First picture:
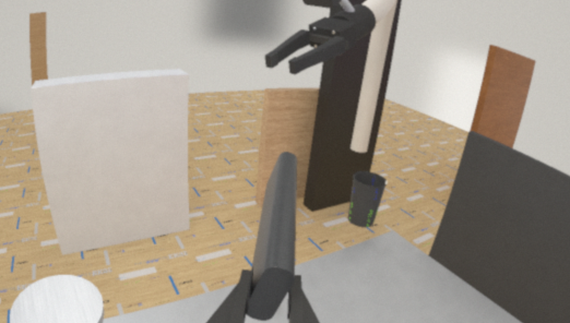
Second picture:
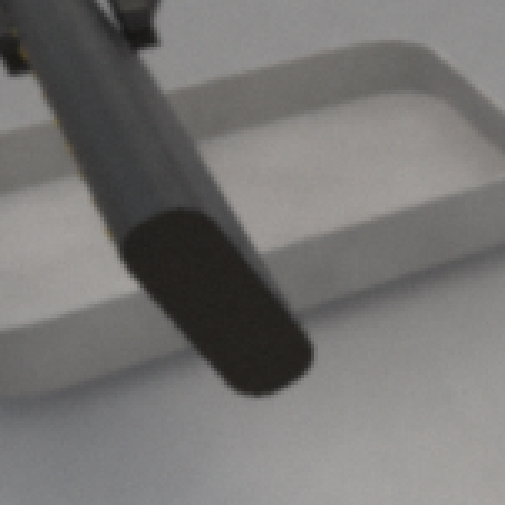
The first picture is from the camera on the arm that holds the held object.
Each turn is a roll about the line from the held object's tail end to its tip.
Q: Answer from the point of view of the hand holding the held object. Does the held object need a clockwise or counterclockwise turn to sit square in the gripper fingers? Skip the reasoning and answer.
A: Counterclockwise

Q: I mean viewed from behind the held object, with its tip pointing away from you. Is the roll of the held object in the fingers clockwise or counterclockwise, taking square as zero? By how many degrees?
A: 17° clockwise

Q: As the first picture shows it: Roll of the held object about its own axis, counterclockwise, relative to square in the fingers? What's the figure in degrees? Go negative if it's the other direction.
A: -17
